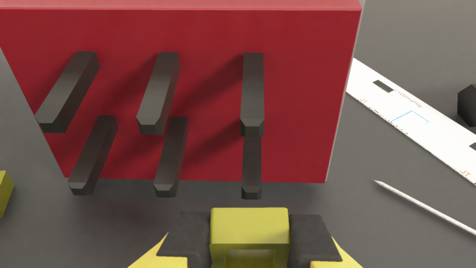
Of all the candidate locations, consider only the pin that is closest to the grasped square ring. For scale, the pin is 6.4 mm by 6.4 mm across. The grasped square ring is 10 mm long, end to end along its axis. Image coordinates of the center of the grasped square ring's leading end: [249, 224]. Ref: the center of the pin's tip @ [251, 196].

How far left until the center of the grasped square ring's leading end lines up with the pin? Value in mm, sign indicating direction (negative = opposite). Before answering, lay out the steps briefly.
Leading end at [249, 224], pin at [251, 196]
Gap along the axis ≈ 15.5 mm
Pushed straight on, it lands at [250, 181]
Its miss has a component of 1.4 px left
Scale that way ≈ 3.22 px/mm
Offset = 1.4 / 3.22 = 0.4 mm
Answer: -0.4

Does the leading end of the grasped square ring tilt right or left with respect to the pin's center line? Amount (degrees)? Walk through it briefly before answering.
Leading end at [249, 224]
10 mm back along its center line: [249, 260]
If it were straight, that would be at [248, 258]
The difference has a component of 1.3 px right
At about 3.88 px/mm, that's 1.3 / 3.88 = 0.3 mm
Its tail end leans asin(0.3 / 10) = 2° that way, so its leading end points left
Answer: Left, 2°

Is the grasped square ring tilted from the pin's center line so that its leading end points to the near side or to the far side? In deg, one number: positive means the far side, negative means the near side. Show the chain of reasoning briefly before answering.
If it were straight, the grasped square ring would be seen about 56° from end-on
It's seen about 63° from end-on
Its tail end leans 63 - 56 = 7° to the far side, so its leading end points to the near side
Answer: -7

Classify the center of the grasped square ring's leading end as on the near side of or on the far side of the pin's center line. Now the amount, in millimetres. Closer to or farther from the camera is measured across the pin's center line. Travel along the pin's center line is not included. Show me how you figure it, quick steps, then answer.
Leading end at [249, 224], pin at [251, 196]
Gap along the axis ≈ 15.5 mm
Pushed straight on, it lands at [250, 181]
Its miss has a component of 14.8 px to the near side
Scale that way ≈ 2.04 px/mm
Offset = 14.8 / 2.04 = 7.3 mm
Answer: Near side, 7.3 mm
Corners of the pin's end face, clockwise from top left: [245, 192], [257, 192], [256, 199], [245, 199]
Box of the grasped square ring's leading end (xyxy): [210, 206, 287, 240]
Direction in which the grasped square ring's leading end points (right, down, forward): [0.01, -0.76, 0.65]
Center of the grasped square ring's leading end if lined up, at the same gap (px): [250, 239]
